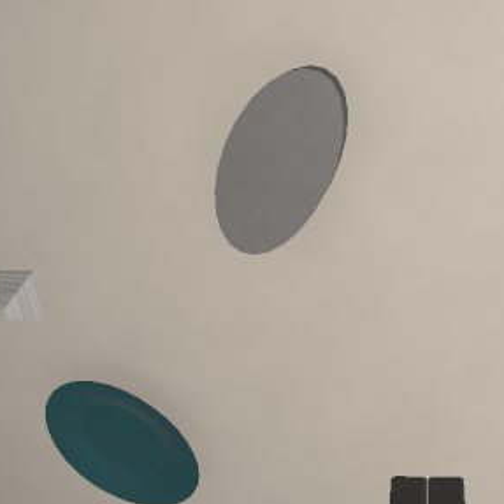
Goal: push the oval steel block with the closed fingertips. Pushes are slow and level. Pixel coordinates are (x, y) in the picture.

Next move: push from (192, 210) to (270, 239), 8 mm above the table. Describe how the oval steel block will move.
It slides, and turns counterclockwise by about 30° (seen from above).

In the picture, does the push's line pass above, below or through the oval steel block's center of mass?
Below it

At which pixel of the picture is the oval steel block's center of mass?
(278, 162)

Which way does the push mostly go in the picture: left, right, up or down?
right
